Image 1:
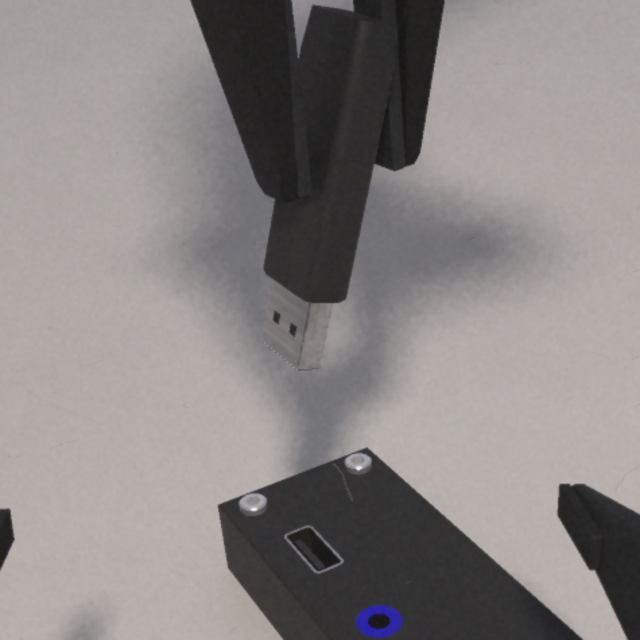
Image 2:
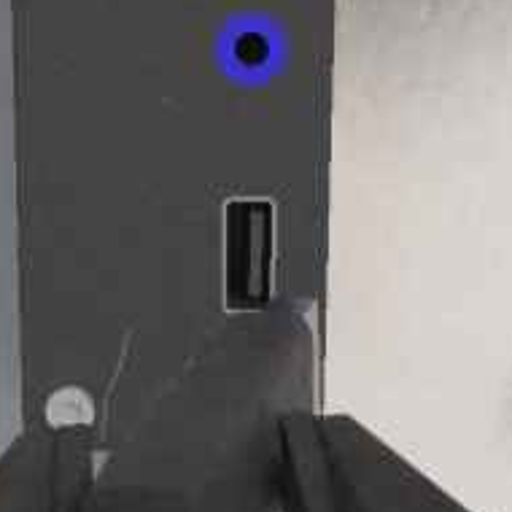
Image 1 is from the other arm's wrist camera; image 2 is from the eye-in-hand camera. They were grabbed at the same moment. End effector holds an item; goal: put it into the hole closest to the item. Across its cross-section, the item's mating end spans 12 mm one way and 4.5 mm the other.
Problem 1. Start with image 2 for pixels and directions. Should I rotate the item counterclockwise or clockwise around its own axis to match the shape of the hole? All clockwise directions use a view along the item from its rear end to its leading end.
Clockwise
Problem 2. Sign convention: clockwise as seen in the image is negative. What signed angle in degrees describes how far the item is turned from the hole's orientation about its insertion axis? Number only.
3
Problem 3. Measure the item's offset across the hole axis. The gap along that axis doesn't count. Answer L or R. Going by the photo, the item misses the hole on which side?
R
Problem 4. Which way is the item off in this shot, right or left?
It's off to the right.
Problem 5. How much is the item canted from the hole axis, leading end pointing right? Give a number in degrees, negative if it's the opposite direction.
17
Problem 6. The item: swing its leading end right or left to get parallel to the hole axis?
Left
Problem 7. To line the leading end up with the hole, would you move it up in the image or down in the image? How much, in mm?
Down, 0.4 mm
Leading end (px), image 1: (290, 355)
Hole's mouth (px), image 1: (313, 548)
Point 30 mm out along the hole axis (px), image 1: (298, 413)
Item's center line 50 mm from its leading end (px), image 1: (350, 37)
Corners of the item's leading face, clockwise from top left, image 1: (261, 341), (283, 340), (320, 369), (297, 371)
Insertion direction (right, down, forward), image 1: [0.09, 0.83, 0.56]
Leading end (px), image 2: (295, 360)
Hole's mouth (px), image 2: (248, 255)
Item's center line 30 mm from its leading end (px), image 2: (221, 471)
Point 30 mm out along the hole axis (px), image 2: (275, 329)
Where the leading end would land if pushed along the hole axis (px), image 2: (254, 252)
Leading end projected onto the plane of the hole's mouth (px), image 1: (311, 551)
